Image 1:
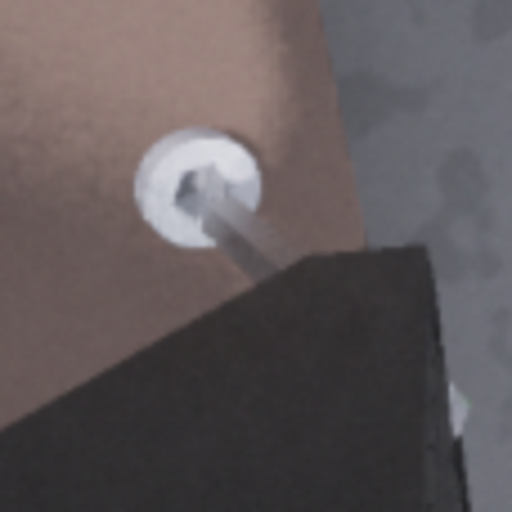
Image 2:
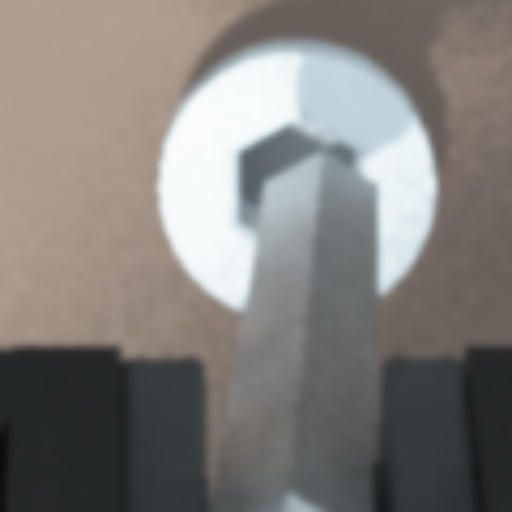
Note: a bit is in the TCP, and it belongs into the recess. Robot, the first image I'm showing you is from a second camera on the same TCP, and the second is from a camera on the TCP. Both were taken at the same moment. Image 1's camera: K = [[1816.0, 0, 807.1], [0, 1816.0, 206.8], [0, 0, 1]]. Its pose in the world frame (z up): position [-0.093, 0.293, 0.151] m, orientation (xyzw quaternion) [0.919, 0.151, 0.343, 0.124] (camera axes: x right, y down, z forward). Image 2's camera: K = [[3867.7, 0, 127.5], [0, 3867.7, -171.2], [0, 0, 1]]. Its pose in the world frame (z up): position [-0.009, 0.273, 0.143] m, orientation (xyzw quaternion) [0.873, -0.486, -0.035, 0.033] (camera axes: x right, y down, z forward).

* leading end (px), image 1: (225, 219)
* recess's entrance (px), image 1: (204, 192)
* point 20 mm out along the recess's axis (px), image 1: (297, 280)
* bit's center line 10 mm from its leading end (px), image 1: (268, 259)
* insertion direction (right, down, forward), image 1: [-0.59, -0.33, 0.73]
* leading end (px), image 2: (322, 214)
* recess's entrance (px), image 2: (297, 188)
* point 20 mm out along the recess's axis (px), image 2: (307, 313)
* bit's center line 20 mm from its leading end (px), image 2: (309, 360)
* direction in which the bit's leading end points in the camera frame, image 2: [0.07, -0.11, 0.99]
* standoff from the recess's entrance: 4.6 mm
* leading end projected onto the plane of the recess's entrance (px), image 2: (319, 189)
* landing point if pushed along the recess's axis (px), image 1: (205, 201)
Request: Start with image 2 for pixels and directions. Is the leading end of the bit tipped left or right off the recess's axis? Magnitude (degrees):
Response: 2.3 degrees right
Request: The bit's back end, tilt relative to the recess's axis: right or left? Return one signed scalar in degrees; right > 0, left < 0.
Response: -2.3
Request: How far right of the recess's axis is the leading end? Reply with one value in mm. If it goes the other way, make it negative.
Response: 0.8
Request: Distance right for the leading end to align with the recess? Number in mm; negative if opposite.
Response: -0.8
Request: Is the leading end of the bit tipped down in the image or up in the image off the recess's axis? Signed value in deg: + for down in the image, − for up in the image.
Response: -0.9
